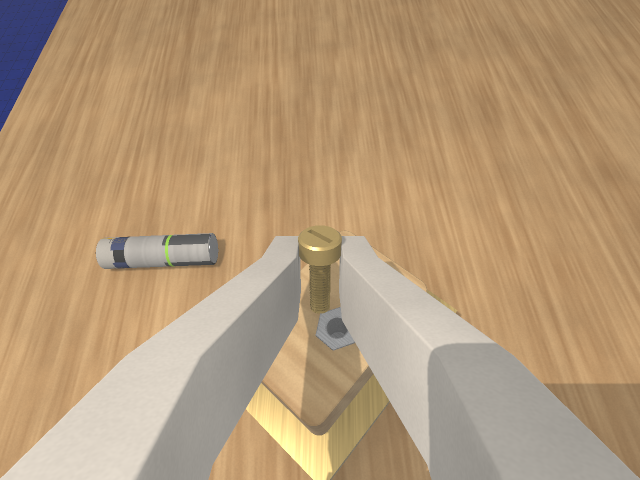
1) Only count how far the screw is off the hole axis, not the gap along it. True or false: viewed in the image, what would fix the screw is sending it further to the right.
True
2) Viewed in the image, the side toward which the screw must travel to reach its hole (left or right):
Right
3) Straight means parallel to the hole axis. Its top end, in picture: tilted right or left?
right
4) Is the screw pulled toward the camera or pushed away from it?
pushed
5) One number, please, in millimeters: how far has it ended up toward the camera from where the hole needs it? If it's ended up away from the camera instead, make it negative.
-5 mm
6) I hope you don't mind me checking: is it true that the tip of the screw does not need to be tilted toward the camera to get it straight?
Yes
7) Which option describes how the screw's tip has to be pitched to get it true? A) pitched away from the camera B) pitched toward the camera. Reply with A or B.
A
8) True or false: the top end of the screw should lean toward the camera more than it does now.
True
